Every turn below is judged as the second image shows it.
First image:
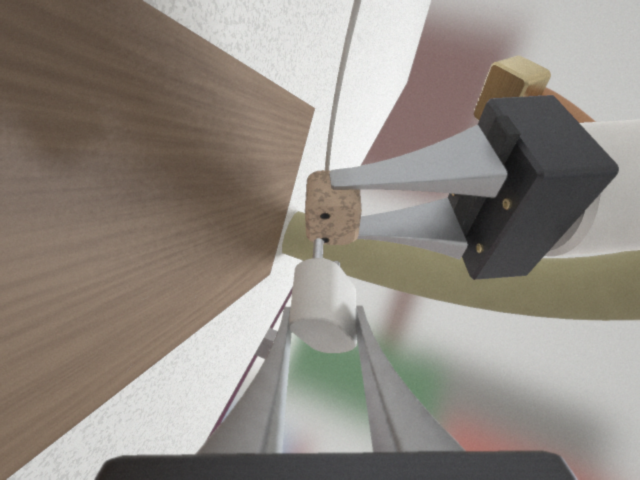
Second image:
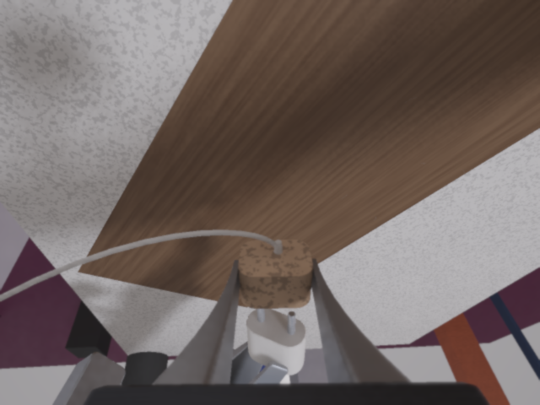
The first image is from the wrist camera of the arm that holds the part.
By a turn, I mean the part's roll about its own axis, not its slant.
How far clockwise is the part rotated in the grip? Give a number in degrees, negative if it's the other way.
25.7
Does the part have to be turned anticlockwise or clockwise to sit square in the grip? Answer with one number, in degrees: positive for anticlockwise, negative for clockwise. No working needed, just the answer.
25.7
